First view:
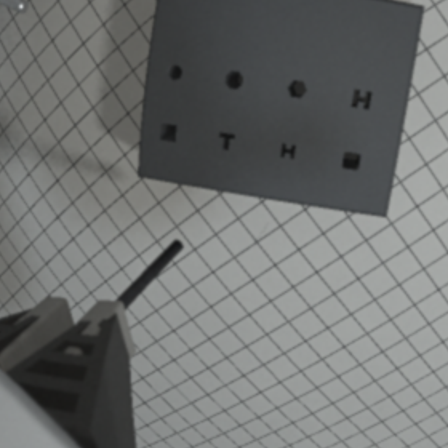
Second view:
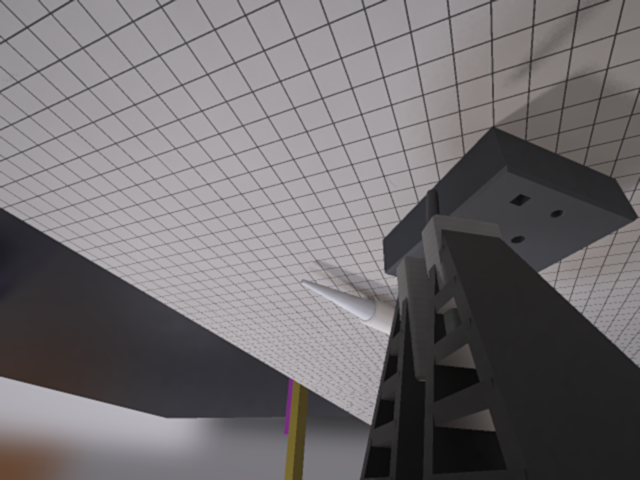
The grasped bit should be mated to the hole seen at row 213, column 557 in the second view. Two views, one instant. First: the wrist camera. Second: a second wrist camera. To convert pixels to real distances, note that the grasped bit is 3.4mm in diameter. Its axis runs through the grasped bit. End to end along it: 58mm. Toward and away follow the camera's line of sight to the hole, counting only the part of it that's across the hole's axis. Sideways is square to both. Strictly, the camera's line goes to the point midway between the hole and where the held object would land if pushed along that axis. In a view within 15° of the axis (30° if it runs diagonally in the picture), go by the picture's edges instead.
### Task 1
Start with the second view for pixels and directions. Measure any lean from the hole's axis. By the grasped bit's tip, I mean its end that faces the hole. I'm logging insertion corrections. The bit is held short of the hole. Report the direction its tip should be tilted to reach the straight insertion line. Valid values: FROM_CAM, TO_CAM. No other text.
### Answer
TO_CAM

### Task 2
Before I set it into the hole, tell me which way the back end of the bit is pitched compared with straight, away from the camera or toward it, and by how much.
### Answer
Toward the camera by 24°

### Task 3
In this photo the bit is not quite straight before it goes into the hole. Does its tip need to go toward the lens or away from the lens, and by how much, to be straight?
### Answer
Toward the lens, 24°

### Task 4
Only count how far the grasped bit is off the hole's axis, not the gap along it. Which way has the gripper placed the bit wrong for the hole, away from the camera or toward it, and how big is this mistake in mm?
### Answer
Toward the camera, 31.3 mm.

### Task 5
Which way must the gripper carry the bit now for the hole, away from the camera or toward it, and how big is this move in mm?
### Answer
Away from the camera, 31.3 mm.

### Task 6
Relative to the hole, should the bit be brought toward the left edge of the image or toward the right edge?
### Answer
It should be brought toward the right edge.

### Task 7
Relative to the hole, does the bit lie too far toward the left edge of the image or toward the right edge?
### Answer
It lies too far toward the left edge.

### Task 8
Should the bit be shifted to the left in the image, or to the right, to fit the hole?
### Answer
It should be shifted to the right.
